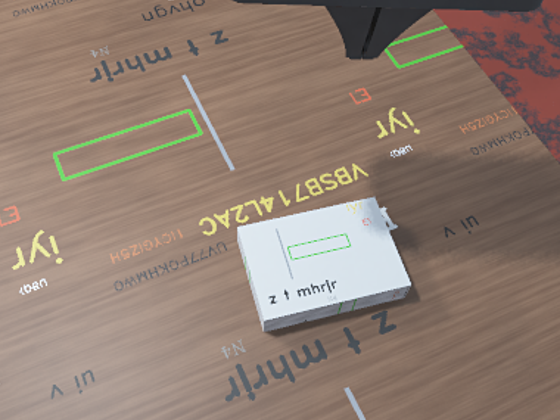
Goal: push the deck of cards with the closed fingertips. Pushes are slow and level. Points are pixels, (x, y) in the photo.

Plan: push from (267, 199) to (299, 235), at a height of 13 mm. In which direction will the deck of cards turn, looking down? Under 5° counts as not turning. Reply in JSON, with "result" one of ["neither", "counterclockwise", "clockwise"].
{"result": "neither"}
